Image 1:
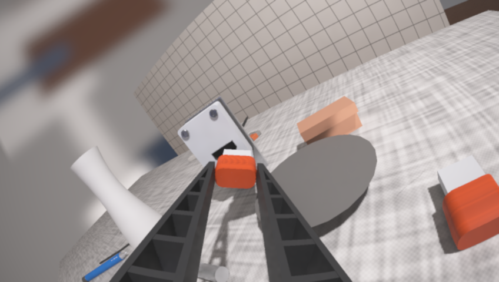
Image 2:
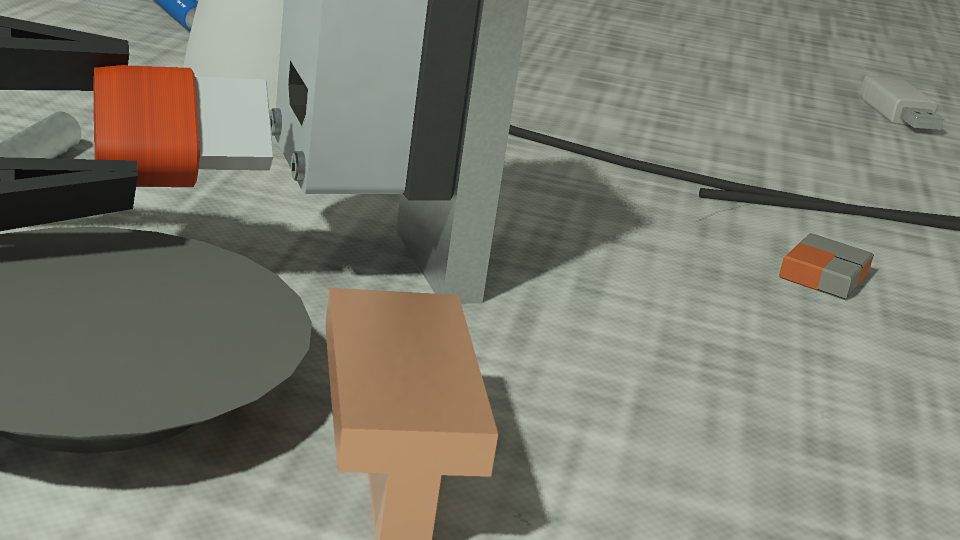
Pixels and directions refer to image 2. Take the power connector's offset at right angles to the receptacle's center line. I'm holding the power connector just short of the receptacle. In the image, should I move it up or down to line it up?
up
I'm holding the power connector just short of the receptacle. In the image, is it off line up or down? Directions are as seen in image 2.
down
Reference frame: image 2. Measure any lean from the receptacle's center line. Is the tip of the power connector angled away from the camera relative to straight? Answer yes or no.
no
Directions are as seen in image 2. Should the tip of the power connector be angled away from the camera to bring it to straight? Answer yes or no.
yes
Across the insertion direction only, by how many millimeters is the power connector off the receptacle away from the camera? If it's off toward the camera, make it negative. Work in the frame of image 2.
-6.0 mm
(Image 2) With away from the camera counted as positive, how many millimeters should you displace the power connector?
6.0 mm
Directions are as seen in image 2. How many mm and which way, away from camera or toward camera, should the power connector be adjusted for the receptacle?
6.0 mm away from the camera.
